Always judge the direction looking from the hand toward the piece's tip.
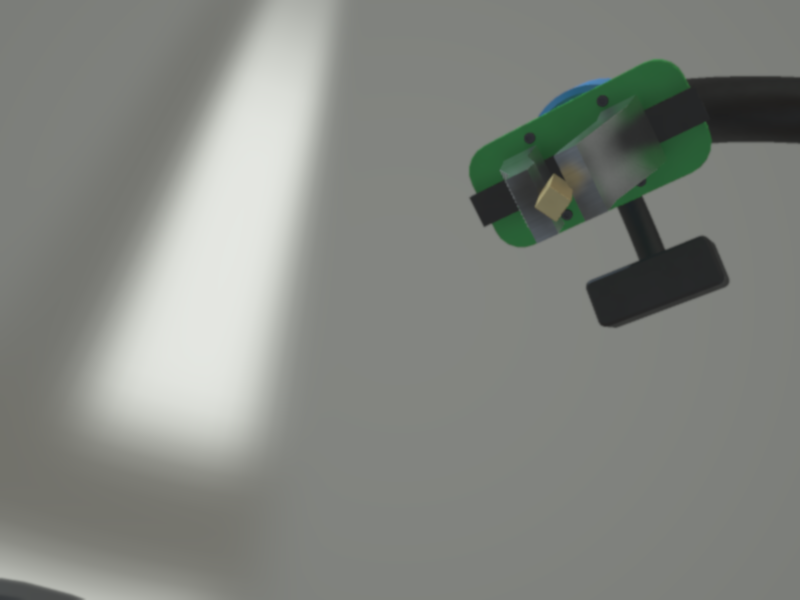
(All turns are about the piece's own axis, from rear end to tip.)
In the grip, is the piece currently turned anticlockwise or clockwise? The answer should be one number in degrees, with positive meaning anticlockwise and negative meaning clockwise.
-29

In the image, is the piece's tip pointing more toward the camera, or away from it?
Toward
